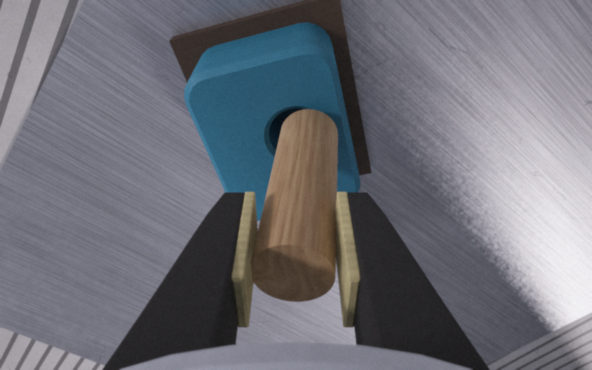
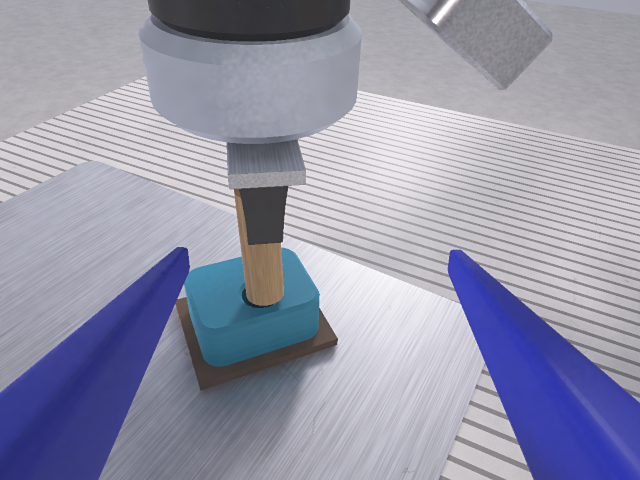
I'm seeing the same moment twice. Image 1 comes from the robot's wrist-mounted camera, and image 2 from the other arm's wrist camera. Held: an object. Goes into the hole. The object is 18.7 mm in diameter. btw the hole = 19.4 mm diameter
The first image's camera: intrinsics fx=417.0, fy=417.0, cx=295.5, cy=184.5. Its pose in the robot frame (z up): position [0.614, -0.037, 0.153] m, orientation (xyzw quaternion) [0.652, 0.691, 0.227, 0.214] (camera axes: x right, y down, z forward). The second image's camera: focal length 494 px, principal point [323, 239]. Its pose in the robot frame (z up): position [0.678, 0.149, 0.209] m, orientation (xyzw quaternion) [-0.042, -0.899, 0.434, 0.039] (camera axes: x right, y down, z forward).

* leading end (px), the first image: [309, 135]
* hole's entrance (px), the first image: [297, 136]
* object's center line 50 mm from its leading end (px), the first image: [295, 246]
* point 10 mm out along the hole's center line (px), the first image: [297, 152]
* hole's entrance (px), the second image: [260, 292]
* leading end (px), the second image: [265, 293]
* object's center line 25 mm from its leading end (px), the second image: [261, 252]
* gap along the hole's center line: 0.3 cm
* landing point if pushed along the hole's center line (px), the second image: [265, 296]
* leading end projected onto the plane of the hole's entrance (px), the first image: [308, 131]
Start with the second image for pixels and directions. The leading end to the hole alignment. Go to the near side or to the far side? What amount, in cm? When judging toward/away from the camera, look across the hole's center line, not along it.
far side, 0.4 cm
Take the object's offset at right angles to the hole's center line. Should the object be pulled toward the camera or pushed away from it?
pushed
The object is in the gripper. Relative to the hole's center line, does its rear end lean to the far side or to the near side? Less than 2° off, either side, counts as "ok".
far side
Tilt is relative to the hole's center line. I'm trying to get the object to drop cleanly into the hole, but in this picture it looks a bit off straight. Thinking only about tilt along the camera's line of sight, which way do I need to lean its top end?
Toward the camera
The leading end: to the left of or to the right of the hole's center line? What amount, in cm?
right, 0.2 cm
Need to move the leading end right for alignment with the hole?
no
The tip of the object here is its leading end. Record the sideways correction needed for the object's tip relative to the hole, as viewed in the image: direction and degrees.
Left, 2°
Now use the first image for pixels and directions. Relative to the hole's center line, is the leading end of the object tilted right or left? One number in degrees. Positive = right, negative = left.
5
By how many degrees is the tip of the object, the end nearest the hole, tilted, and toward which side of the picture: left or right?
5° to the right
